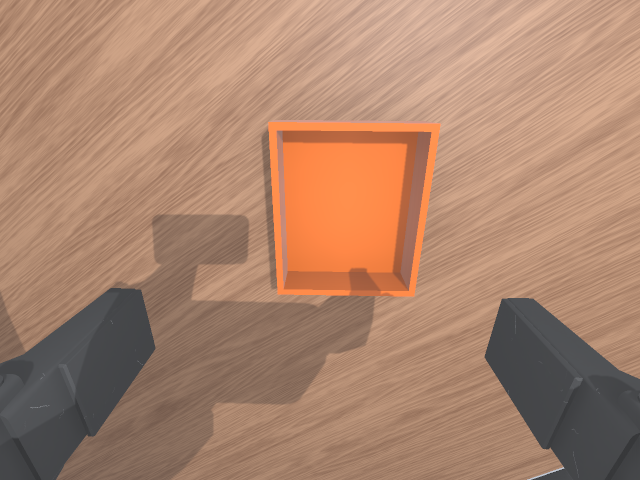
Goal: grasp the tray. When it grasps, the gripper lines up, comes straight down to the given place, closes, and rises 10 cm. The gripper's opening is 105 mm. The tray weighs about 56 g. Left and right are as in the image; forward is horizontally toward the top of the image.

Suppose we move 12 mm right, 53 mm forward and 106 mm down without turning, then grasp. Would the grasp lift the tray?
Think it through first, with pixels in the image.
Open fingertips: (249, 121) and (439, 125)
Their height above the table: 13 mm
Way in: clear.
The fingers overlap it by 14 mm from their tips.
Width at the pads: 87 mm
Once gripped, the pads press on it head-on.
Weight: about 56 g
Center of mass: (347, 209), 49 mm horizontally from the middle of where it's gripped
The pads can hold that.
Answer: Yes.
